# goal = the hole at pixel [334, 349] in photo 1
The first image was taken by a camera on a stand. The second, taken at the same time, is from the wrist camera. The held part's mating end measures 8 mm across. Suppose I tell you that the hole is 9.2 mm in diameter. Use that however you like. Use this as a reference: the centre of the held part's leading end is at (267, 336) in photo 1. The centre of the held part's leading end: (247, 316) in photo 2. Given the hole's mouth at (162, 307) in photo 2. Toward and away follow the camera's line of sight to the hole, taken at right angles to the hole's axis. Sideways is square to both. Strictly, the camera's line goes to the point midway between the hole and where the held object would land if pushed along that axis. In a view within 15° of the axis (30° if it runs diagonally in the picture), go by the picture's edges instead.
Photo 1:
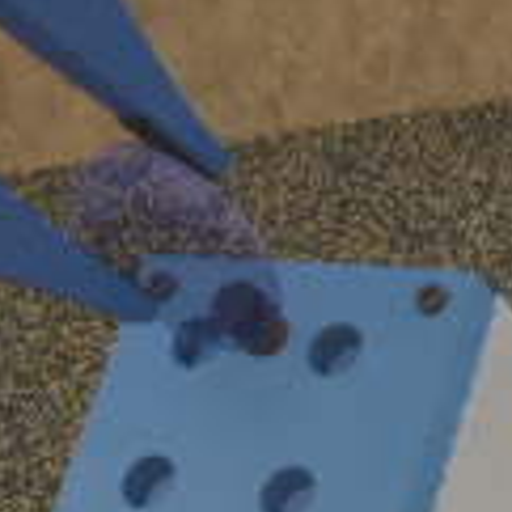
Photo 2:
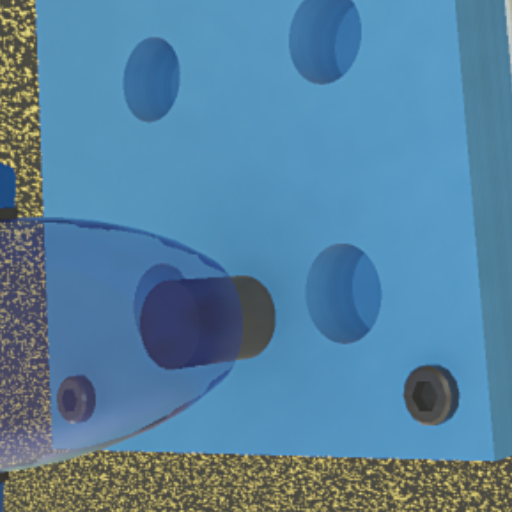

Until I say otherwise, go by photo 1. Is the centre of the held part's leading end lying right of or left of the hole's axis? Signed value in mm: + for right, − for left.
-5.8
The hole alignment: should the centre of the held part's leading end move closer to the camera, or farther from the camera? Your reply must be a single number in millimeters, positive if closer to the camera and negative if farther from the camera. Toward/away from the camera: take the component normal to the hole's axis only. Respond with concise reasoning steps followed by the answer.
Photo 1: tip at (267, 336), hole at (334, 349)
Photo 2: tip at (247, 316), hole at (162, 307)
Let g be the gap along the axis, d the offset away from photo 1's camera, and s the offset to the right in photo 1
s ≈ -5.8 mm
In photo 1 it looks 8.3 mm out along the axis: 0.67 g + 0.75 d + 0.01 s = 8.3
In photo 2 it looks -7.9 mm out along the axis: 0.76 g - 0.53 d + 0.37 s = -7.9
Solving: g = 0.1 mm, d = 11.0 mm
So: +11.0
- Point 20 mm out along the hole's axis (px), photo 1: (267, 280)
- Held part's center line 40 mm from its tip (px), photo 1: (120, 189)
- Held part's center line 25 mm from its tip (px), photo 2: (19, 340)
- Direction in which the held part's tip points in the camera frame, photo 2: [0.58, 0.06, 0.81]
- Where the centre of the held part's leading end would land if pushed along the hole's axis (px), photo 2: (248, 316)
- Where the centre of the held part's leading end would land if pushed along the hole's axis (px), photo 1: (267, 336)
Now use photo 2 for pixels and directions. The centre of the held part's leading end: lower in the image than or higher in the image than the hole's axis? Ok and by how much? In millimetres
Lower, 1.7 mm
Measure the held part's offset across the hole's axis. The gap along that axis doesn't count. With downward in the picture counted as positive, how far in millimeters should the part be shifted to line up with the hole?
-1.7 mm
